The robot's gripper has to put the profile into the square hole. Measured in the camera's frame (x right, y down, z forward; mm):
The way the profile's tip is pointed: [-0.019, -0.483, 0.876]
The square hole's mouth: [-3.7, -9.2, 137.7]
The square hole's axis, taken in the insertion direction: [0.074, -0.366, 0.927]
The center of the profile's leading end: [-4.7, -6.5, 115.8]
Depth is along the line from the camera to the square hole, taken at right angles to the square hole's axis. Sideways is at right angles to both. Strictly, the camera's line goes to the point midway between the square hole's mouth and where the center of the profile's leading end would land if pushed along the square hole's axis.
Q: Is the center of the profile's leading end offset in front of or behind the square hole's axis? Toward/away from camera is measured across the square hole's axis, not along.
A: In front
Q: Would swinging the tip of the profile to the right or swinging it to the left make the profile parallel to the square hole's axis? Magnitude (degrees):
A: 7.3° right
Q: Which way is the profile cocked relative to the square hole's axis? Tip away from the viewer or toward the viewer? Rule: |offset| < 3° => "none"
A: Toward
